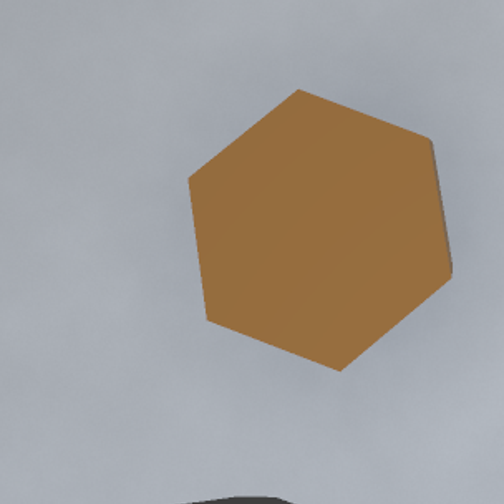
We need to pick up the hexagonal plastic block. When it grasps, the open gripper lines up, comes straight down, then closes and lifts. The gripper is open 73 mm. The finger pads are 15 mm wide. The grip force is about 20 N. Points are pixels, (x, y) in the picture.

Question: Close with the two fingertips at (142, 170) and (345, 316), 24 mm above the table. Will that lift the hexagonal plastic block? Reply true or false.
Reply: false
